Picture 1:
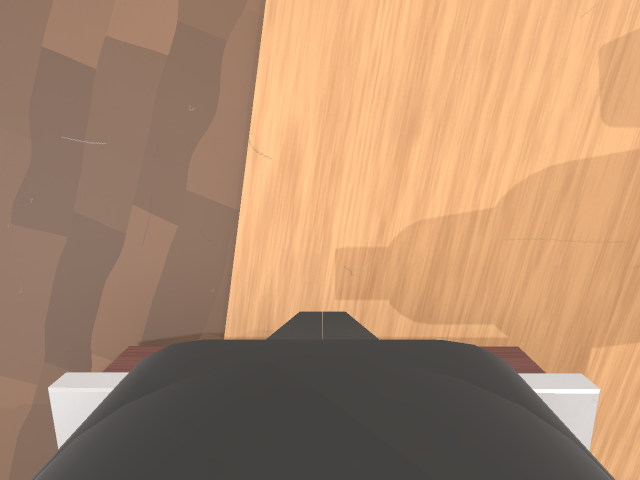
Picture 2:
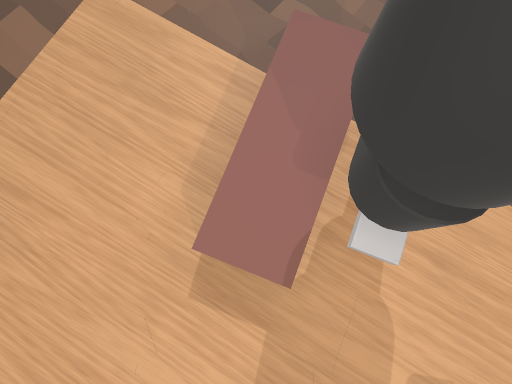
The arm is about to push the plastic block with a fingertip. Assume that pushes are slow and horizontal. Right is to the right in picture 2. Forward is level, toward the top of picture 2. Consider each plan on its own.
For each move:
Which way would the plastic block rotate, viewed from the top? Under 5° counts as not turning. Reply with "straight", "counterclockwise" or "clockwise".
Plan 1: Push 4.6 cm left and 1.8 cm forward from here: straight
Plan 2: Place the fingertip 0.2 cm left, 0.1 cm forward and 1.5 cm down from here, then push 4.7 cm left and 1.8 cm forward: straight
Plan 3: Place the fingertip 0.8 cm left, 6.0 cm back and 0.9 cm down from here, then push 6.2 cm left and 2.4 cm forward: clockwise
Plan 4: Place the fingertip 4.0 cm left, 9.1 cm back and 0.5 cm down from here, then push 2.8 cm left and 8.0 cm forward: clockwise
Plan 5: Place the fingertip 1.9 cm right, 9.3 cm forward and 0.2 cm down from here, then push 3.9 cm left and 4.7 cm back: straight
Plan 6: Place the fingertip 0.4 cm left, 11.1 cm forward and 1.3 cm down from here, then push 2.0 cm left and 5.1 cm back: straight
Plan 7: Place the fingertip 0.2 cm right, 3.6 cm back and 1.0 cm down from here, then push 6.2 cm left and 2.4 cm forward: clockwise
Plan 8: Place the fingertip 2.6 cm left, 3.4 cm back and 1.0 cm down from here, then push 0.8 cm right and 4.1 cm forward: straight
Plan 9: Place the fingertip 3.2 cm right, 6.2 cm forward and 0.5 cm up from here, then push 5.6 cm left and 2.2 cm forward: counterclockwise
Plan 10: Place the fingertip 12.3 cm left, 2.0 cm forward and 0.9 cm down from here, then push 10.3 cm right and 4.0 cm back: counterclockwise
